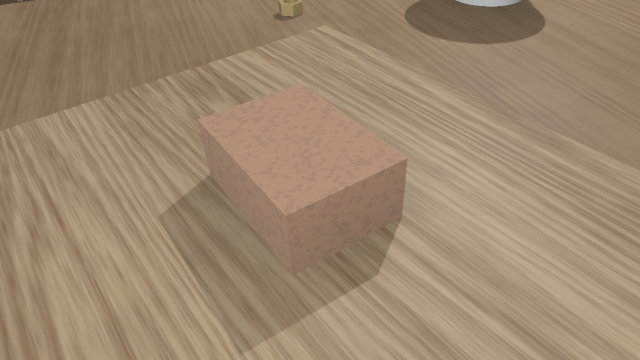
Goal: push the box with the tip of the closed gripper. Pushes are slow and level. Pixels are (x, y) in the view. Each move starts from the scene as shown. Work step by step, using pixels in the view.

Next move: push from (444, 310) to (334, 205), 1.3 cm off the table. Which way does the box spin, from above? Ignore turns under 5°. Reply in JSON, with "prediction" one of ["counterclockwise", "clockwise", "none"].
Center of mass: (297, 167)
Looking along the push, its line passes 0.1 cm left of the center of mass.
That leaves almost no lever to turn it.
Answer: {"prediction": "none"}

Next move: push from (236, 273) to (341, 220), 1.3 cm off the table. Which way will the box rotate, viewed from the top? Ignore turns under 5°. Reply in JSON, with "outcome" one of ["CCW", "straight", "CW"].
Center of mass: (297, 167)
Looking along the push, its line passes 3.3 cm right of the center of mass.
Pushing on the right turns it counterclockwise.
Answer: {"outcome": "CCW"}
